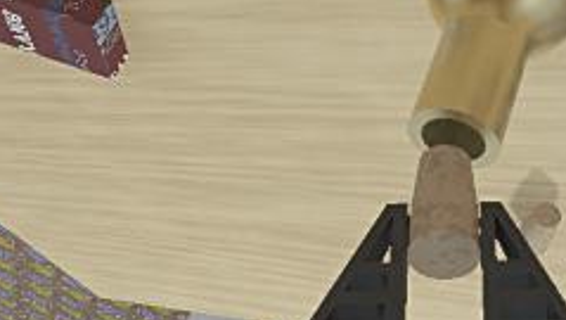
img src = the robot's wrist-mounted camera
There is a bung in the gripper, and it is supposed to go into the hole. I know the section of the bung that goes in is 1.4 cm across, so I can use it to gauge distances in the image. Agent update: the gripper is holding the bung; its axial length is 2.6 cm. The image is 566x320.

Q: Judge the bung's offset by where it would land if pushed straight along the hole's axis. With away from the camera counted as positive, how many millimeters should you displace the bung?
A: -3.9 mm
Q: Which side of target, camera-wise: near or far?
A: Far.
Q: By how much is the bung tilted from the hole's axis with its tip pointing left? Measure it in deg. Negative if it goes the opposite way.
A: 12
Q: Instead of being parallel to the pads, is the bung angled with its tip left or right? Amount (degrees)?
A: 0 deg
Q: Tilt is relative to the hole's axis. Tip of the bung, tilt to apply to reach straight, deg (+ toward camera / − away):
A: 16°
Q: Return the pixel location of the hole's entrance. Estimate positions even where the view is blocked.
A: (453, 140)
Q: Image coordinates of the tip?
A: (445, 164)
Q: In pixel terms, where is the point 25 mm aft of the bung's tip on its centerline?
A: (444, 250)
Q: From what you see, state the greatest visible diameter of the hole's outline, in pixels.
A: 68 px
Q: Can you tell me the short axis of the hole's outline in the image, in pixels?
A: 39 px
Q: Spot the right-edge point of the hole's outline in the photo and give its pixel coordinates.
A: (485, 151)
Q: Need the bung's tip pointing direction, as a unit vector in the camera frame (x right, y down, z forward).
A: [0.00, -0.75, 0.67]
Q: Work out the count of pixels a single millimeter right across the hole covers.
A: 4.6
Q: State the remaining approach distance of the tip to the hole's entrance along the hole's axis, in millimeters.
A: 4.1 mm
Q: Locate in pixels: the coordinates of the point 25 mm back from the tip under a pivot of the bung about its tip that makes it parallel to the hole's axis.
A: (412, 262)
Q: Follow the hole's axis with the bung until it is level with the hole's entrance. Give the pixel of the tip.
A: (449, 150)
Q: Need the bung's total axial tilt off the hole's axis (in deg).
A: 20 deg
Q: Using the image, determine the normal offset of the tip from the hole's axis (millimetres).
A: 3.9 mm
